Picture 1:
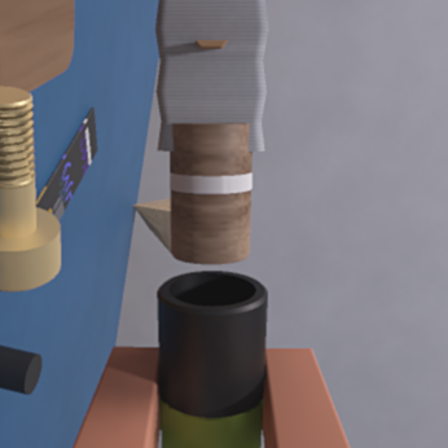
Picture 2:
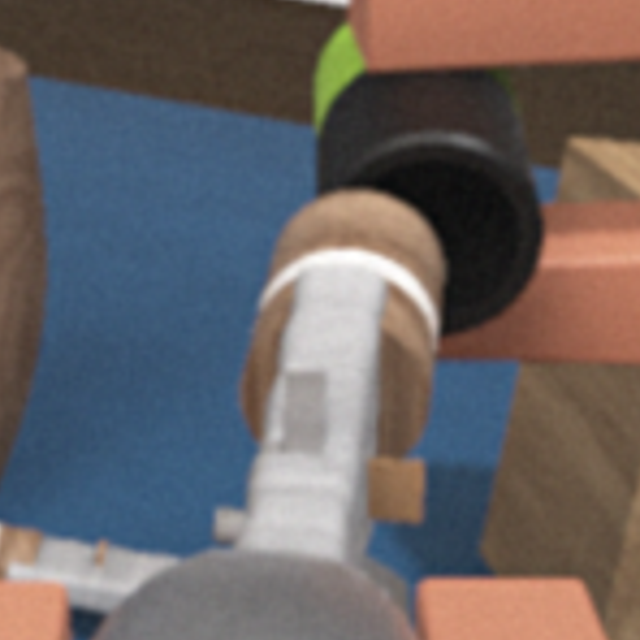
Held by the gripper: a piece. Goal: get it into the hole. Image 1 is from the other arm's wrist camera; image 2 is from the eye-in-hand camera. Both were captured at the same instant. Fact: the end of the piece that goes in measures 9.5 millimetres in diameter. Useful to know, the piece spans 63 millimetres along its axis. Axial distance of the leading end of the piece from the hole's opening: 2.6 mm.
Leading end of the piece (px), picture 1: (210, 255)
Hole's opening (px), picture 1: (212, 288)
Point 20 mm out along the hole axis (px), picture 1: (213, 110)
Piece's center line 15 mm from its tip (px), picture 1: (211, 126)
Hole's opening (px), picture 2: (430, 241)
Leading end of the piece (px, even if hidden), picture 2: (358, 266)
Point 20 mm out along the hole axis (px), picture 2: (452, 414)
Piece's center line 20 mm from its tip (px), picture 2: (326, 446)
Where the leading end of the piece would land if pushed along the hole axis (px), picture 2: (357, 246)
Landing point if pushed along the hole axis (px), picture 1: (210, 275)
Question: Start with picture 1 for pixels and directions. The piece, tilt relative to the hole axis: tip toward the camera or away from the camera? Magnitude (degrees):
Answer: 6° toward
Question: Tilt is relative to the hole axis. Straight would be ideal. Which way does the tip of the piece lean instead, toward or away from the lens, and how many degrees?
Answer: Toward the lens, 6°
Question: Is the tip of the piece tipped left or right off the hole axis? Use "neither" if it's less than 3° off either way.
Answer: neither
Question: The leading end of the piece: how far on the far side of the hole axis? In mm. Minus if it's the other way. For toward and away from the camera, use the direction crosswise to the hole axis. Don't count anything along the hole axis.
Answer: 4.2
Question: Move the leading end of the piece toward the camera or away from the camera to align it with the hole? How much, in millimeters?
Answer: 4.2 mm toward
